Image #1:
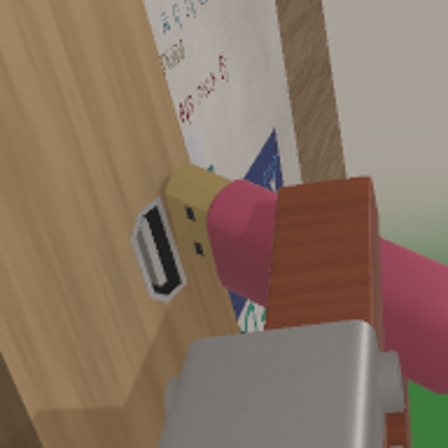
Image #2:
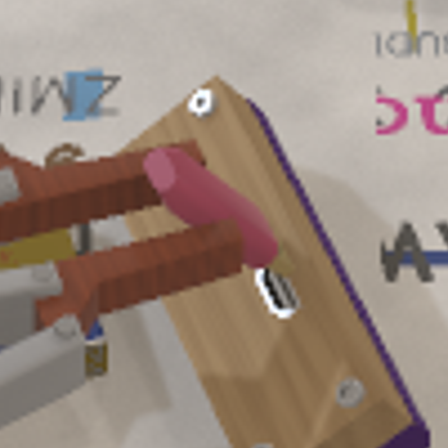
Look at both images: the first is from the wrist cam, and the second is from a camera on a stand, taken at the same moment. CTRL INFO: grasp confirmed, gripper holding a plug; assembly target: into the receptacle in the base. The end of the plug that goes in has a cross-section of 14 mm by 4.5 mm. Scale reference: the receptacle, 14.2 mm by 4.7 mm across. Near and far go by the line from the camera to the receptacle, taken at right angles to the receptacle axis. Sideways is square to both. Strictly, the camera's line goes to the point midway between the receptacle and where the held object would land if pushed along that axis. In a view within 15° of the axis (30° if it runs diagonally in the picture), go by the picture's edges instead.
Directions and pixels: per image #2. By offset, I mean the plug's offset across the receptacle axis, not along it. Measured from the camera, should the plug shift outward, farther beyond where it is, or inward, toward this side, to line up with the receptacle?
Inward

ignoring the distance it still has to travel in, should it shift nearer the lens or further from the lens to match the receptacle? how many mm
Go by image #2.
nearer the lens, 4 mm

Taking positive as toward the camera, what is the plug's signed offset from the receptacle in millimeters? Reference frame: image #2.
-4 mm

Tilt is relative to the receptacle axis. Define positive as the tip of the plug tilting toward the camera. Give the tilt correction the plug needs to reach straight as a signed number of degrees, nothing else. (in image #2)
4

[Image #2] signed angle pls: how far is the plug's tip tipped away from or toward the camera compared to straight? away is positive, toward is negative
+4°

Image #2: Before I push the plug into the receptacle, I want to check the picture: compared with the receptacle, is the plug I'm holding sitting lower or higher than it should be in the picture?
higher

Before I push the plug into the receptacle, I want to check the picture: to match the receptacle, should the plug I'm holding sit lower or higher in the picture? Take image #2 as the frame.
lower
